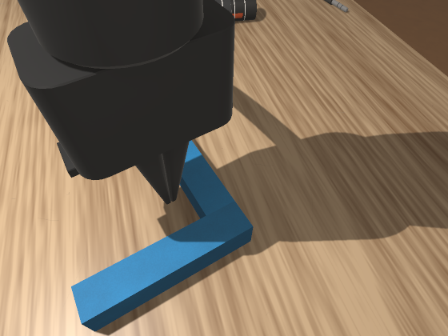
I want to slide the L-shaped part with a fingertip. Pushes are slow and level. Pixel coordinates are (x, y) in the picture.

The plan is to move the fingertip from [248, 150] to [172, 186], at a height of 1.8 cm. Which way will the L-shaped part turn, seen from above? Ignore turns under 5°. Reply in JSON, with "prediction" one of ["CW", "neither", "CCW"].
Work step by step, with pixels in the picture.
In the picture, it goes mostly left.
The center of mass is at [180, 214]. Projected to the push's height, it's at [179, 210].
The push's line passes above the center of mass.
Pushing left, above the center of mass, turns it counterclockwise.
Answer: {"prediction": "CCW"}
